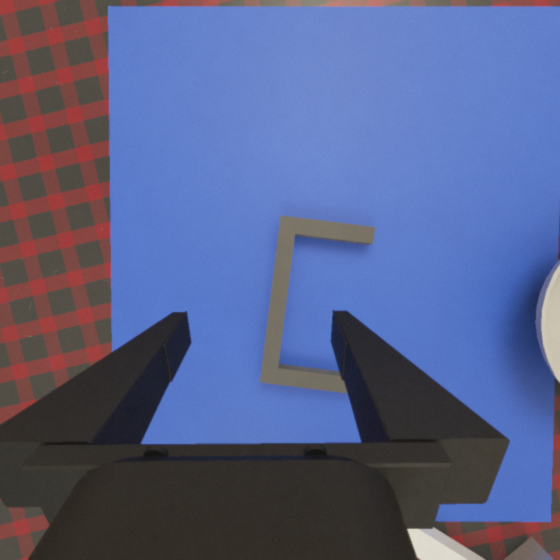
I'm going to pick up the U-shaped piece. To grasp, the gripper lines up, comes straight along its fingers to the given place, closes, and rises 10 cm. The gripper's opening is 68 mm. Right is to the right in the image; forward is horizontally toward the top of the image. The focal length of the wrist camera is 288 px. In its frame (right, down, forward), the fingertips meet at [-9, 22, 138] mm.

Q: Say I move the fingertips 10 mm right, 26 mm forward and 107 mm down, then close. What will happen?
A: The fingers miss it, and close on air.

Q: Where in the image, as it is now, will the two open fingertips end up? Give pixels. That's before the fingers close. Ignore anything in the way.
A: [241, 273] and [321, 272]

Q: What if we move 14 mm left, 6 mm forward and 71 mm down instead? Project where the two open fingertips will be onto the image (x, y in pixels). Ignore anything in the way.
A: [201, 301] and [295, 300]

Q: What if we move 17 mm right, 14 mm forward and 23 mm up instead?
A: [214, 302] and [385, 300]

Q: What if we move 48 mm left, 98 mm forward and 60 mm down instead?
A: [144, 166] and [245, 165]

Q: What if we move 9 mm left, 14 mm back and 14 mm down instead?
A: [180, 349] and [309, 348]
